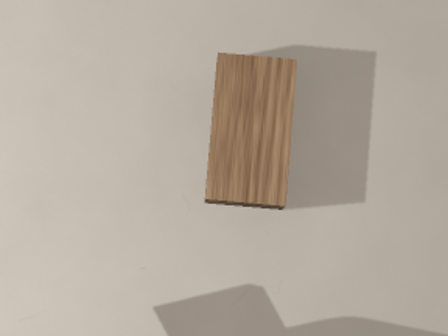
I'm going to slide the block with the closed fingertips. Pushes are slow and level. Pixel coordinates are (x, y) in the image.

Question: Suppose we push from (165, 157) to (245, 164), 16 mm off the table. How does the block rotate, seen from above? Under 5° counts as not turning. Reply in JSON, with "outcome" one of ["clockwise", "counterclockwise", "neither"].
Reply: {"outcome": "counterclockwise"}
